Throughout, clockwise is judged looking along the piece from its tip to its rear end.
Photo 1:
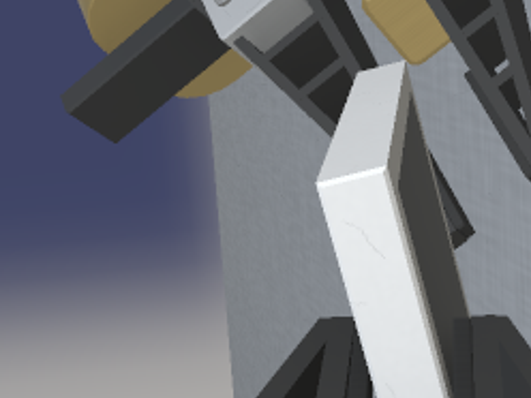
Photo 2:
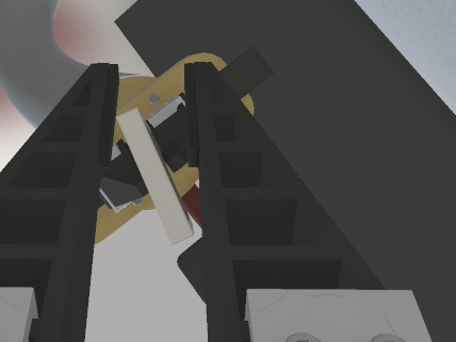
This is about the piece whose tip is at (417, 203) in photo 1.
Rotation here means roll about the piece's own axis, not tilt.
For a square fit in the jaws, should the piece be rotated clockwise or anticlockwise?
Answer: Anticlockwise
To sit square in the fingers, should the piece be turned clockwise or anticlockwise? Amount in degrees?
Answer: Anticlockwise, 13 deg
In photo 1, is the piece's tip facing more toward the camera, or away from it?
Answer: Away
